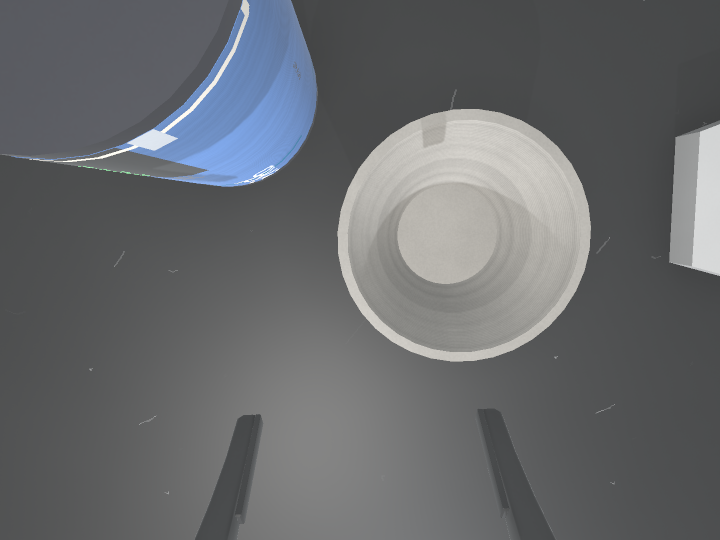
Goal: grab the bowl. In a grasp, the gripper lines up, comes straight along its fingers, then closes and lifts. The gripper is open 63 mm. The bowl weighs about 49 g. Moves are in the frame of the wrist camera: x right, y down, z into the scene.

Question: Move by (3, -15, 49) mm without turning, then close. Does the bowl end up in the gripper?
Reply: No

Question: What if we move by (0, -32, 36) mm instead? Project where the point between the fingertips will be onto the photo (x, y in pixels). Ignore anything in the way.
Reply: (366, 298)

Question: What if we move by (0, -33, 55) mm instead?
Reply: (366, 293)
